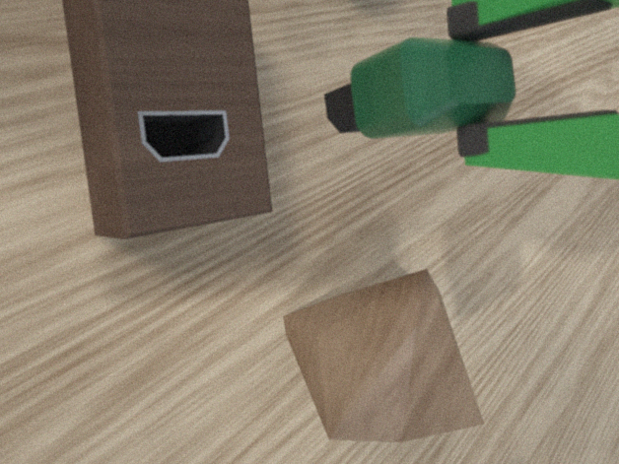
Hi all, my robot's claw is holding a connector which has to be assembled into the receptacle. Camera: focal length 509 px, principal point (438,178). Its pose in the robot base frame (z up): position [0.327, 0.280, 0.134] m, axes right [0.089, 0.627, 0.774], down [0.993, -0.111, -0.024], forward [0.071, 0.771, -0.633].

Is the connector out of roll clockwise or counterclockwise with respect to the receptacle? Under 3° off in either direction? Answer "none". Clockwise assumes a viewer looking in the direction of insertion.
none
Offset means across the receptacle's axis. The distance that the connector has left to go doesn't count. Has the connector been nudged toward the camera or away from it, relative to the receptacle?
Away from it
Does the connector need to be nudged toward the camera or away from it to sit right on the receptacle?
Toward it
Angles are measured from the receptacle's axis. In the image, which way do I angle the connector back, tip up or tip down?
Tip up
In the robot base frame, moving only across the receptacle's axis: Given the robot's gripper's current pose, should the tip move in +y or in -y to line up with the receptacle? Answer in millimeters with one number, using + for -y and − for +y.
+23
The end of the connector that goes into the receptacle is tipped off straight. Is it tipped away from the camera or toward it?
away
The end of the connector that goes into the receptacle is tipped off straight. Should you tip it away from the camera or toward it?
toward
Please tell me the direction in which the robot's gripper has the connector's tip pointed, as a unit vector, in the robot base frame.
[0.05, 0.21, -0.98]
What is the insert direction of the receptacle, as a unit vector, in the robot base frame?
[0.00, 0.00, -1.00]
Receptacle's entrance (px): (187,135)
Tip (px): (361,112)
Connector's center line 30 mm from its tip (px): (447,86)
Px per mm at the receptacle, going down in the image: 4.5
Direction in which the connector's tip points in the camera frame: [-0.62, 0.05, 0.79]
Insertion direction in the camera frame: [-0.77, 0.02, 0.63]
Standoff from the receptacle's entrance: 32 mm
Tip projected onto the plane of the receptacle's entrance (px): (277,125)
